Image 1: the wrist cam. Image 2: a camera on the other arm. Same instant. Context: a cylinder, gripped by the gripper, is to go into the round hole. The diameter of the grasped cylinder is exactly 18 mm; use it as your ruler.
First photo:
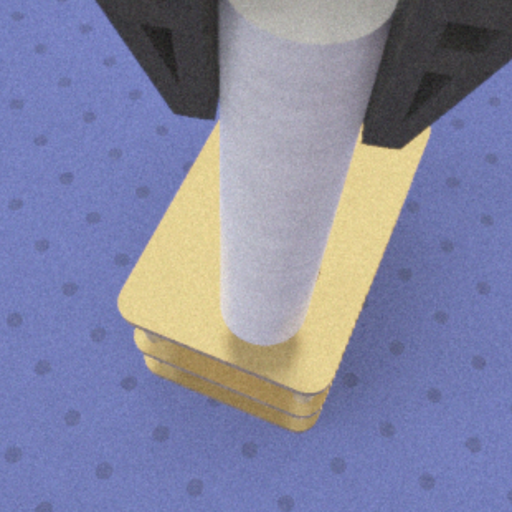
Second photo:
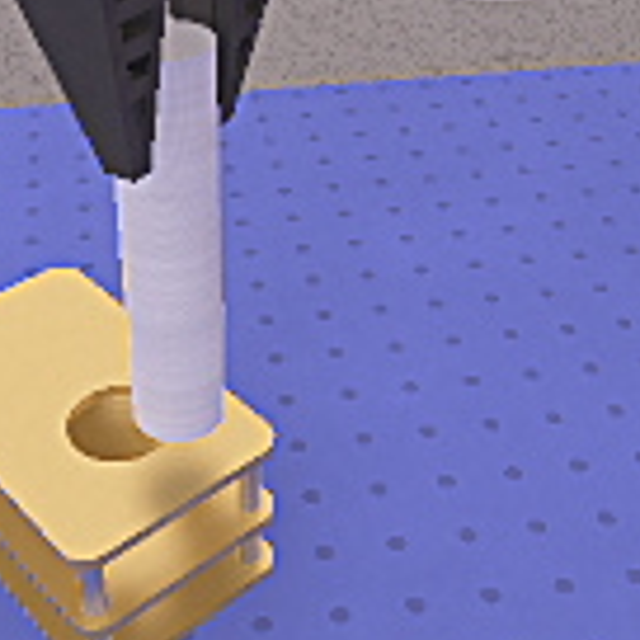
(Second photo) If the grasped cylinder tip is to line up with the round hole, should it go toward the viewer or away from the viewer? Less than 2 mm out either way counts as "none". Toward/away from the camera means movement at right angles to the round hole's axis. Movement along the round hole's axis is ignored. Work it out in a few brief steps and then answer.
The second photo: bottom at [179, 411], round hole at [120, 422]
The first photo: bottom at [264, 304], round hole at [272, 261]
Let g be the gap along the axis, d the offset away from the second photo's camera, and s the offset to the right in the second photo
s ≈ 12.0 mm
In the second photo it looks 0.7 mm out along the axis: 0.72 g + 0.69 d - 0.02 s = 0.7
In the first photo it looks -1.2 mm across the axis (right is positive): 0.81 d + 0.59 s = -1.2
Solving: g = 11.1 mm, d = -10.2 mm
Final answer: away
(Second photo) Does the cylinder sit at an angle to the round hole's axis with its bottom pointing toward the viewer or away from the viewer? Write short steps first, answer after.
If it were straight, the cylinder would be seen about 46° from end-on
It's seen about 49° from end-on
Its top leans 49 - 46 = 3° away from the viewer, so its bottom points toward the viewer
Final answer: toward
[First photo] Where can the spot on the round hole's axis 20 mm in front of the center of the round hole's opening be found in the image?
[274, 216]
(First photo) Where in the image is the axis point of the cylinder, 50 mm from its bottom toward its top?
[285, 152]
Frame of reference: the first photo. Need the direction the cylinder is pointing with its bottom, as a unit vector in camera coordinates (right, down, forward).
[-0.12, 0.41, 0.90]
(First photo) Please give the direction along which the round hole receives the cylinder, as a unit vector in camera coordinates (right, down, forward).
[-0.07, 0.39, 0.92]
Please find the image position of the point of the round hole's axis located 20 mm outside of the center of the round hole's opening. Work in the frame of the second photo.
[113, 349]
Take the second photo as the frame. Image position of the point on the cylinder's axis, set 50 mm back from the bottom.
[167, 191]
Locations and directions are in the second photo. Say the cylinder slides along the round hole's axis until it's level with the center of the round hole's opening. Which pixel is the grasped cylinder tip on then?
[181, 452]
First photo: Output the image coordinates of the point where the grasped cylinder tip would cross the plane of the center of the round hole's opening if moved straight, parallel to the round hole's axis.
[263, 324]
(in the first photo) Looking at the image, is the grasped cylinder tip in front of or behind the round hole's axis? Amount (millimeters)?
in front, 15.8 mm
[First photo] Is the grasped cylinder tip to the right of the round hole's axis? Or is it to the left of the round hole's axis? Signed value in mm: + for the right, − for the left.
-1.4
